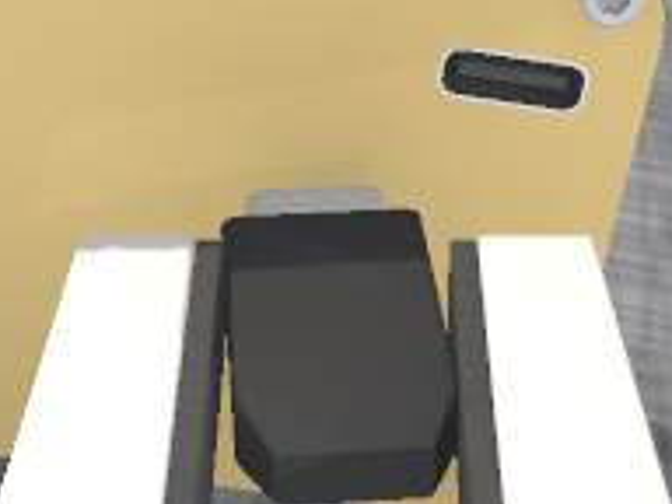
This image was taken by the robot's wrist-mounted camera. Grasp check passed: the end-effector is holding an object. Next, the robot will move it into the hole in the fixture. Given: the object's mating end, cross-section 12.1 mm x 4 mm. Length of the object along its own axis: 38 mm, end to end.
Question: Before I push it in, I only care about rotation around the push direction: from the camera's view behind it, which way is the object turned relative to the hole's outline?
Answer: Counterclockwise
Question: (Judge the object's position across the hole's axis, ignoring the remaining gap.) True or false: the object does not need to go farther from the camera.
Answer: True
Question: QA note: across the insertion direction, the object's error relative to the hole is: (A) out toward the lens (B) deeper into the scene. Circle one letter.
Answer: B
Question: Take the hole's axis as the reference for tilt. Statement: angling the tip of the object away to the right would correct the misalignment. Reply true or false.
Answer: true
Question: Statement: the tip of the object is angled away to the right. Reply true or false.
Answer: false
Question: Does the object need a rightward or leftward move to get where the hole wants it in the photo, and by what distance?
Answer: Rightward, 18.1 mm
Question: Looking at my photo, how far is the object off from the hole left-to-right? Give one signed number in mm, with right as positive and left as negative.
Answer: -18.1 mm
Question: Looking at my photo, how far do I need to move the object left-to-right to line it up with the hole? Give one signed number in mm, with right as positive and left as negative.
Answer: +18.1 mm
